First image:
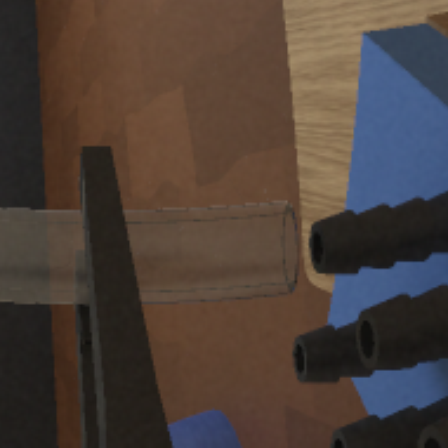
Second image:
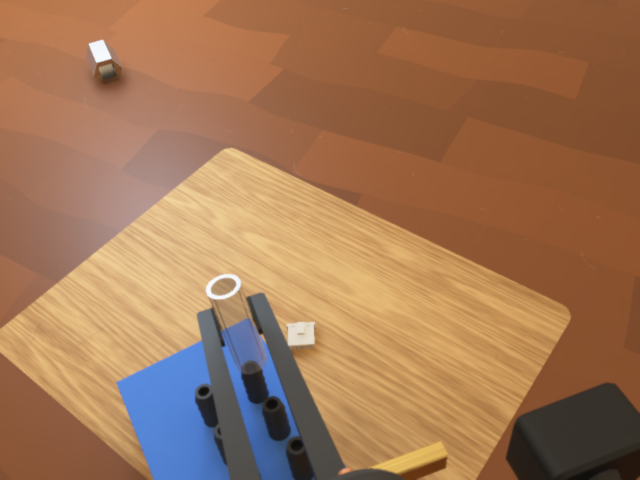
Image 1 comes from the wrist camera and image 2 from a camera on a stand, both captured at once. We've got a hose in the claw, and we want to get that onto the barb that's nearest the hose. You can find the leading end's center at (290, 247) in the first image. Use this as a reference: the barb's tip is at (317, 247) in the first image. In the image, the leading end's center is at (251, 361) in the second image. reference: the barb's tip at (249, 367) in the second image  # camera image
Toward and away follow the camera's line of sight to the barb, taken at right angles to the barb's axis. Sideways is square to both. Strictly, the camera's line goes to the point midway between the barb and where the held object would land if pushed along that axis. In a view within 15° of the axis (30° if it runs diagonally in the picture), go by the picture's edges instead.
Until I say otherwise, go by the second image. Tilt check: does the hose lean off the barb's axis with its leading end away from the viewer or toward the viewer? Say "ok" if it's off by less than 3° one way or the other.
Toward
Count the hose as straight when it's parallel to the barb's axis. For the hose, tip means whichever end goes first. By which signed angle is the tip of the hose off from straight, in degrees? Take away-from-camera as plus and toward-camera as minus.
-5°
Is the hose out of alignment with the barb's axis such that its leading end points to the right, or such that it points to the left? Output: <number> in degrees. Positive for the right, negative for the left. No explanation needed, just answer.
2
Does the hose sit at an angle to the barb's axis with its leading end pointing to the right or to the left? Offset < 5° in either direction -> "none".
none
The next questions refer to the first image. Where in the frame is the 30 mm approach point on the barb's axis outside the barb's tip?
(106, 266)
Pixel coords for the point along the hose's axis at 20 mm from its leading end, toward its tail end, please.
(147, 257)
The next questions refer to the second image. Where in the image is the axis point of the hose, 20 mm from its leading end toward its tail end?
(240, 331)
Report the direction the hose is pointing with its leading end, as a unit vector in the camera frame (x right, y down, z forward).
[0.18, 0.77, 0.61]
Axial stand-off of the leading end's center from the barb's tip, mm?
4 mm
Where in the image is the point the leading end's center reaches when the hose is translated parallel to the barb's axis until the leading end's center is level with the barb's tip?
(253, 367)
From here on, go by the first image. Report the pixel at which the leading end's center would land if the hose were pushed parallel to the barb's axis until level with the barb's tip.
(319, 243)
